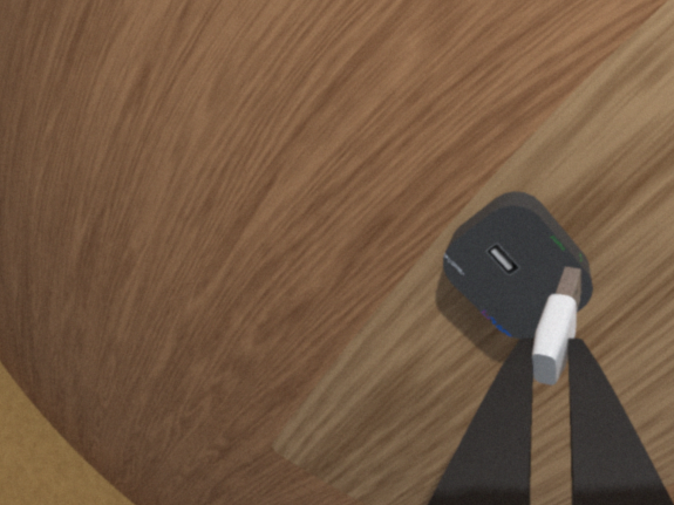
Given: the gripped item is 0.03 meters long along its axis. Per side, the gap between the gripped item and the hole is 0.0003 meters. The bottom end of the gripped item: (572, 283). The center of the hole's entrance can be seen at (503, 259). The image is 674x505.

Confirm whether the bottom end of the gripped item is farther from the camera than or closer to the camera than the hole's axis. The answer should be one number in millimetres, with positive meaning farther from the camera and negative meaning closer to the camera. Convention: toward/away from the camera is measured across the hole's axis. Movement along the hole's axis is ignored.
-12
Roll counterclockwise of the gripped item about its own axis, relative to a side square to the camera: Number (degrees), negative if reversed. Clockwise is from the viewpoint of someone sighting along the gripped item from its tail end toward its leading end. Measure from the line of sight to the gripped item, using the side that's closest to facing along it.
13
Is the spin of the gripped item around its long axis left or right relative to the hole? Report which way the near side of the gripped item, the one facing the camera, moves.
right
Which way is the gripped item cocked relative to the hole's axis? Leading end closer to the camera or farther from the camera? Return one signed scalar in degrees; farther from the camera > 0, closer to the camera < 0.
-14
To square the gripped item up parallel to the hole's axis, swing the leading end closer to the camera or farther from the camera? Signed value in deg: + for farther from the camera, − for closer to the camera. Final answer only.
14
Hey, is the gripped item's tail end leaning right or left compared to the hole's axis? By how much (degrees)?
left, 14°
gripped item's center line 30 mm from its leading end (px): (544, 369)
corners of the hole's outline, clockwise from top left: (486, 251), (496, 243), (519, 267), (508, 275)
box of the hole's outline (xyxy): [486, 243, 519, 275]
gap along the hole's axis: 34 mm
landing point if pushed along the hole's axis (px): (567, 232)
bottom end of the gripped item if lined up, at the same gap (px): (493, 315)
